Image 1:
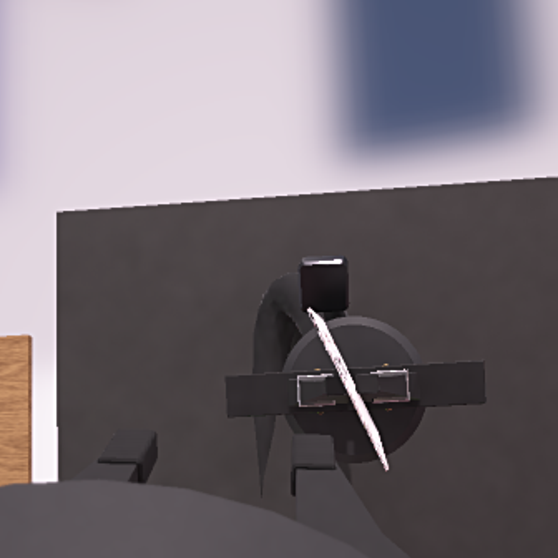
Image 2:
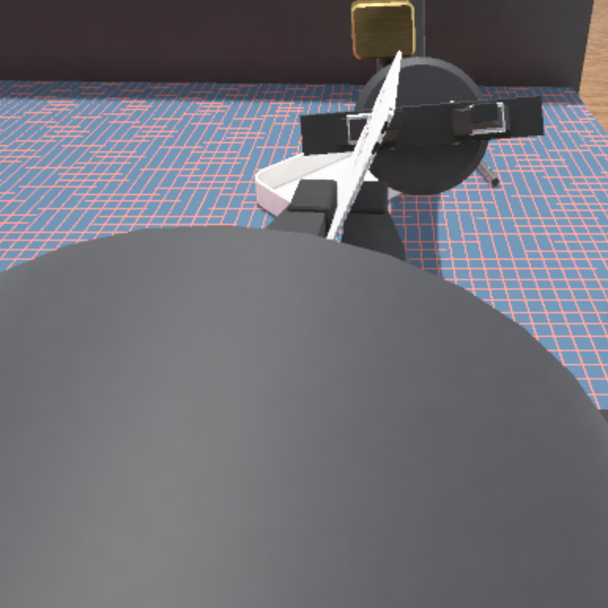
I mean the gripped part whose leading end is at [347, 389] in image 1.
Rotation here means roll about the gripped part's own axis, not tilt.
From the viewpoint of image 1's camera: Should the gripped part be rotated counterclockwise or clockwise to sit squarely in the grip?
clockwise
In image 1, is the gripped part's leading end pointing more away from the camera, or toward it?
toward
